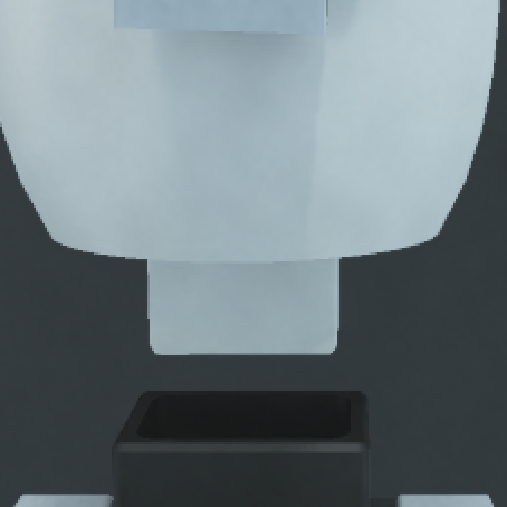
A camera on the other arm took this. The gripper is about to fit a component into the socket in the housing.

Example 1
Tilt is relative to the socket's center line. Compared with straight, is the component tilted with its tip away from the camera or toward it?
It's tilted with its tip away from the camera.
